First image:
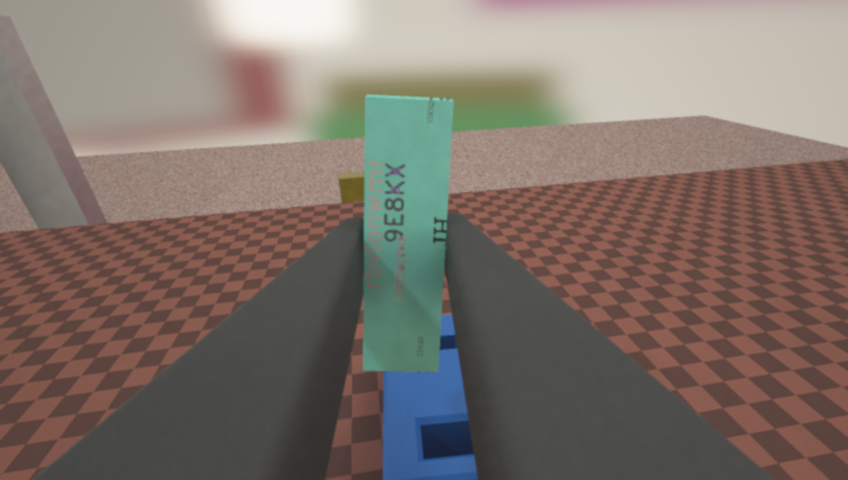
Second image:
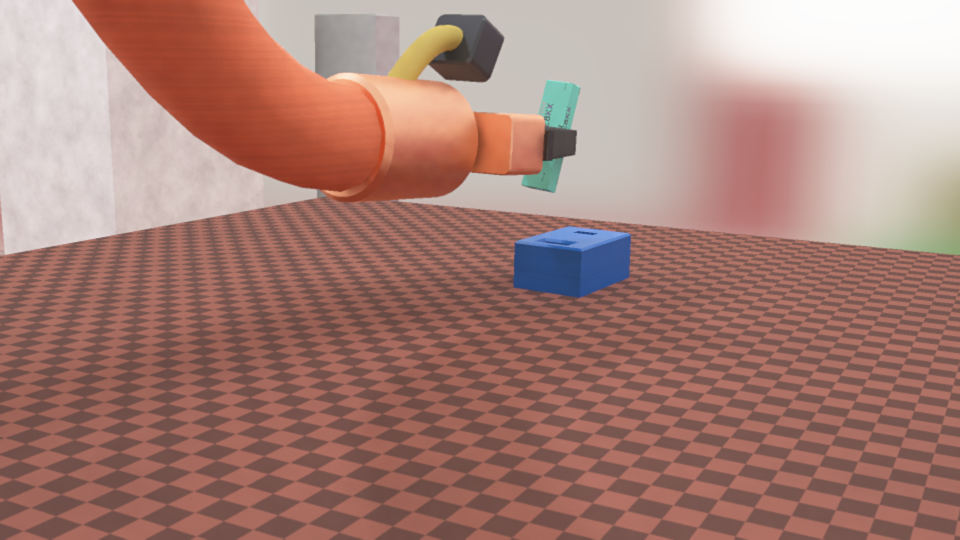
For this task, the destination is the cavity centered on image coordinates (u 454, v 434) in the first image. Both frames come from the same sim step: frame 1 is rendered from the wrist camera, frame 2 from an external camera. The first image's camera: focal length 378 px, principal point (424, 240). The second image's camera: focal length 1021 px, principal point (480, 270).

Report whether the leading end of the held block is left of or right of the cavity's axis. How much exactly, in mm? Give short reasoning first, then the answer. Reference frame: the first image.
Tip at (401, 362), cavity at (454, 434)
Gap along the axis ≈ 32.8 mm
Pushed straight in, it lands at (406, 435)
Its miss has a component of 48.1 px left
Scale that way ≈ 3.07 px/mm
Offset = 48.1 / 3.07 = 15.7 mm
=> Left, 15.7 mm
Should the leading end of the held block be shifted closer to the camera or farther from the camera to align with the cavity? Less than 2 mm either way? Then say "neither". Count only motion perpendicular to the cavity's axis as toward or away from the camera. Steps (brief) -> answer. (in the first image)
The first image: tip at (401, 362), cavity at (454, 434)
The second image: tip at (537, 189), cavity at (556, 241)
Let g be the gap along the axis, d the offset away from the first image's camera, and s the offset to the right in the first image
s ≈ -15.7 mm
In the first image it looks 17.4 mm out along the axis: 0.56 g + 0.82 d + 0.08 s = 17.4
In the second image it looks 33.8 mm out along the axis: 0.98 g + 0.15 d - 0.09 s = 33.8
Solving: g = 33.0 mm, d = 0.2 mm
=> neither
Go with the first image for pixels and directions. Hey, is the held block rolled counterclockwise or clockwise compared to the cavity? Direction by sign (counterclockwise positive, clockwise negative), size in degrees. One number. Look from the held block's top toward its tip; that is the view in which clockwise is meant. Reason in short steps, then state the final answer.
Across its tip, its midline runs from (367, 361) to (435, 363)
Matched to the cavity, that would run from (367, 363) to (434, 362)
So it's rolled about 3° clockwise
=> -3
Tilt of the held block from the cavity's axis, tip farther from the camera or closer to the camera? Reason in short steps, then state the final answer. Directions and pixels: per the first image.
If it were straight, the held block would be seen about 44° from end-on
It's seen about 59° from end-on
Its top leans 59 - 44 = 15° farther from the camera, so its tip points closer to the camera
=> Closer
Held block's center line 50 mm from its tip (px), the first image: (406, 186)
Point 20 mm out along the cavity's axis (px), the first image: (455, 392)
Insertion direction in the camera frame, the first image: [0.03, 0.88, 0.48]
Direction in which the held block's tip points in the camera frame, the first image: [-0.04, 0.97, 0.22]
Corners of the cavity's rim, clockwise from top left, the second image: (537, 241), (546, 238), (575, 242), (566, 244)
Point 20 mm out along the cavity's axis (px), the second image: (557, 211)
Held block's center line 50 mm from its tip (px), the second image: (556, 114)
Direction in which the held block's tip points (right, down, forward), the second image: [-0.24, 0.97, 0.03]
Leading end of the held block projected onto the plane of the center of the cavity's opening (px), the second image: (536, 238)
